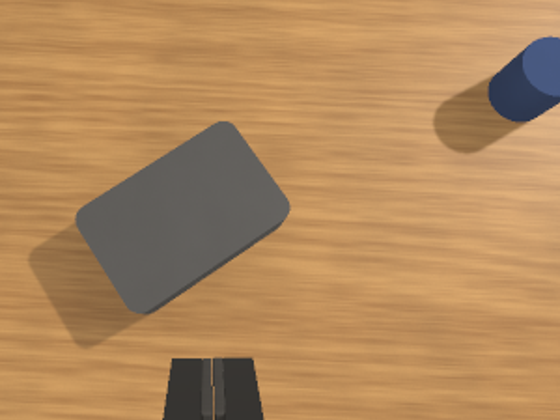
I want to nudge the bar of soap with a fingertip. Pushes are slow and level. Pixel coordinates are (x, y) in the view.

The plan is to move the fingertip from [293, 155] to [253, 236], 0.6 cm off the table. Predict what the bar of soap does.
It slides, and turns clockwise by about 35° (seen from above).

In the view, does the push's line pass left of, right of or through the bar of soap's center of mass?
Right of it

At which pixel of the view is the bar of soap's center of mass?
[184, 218]
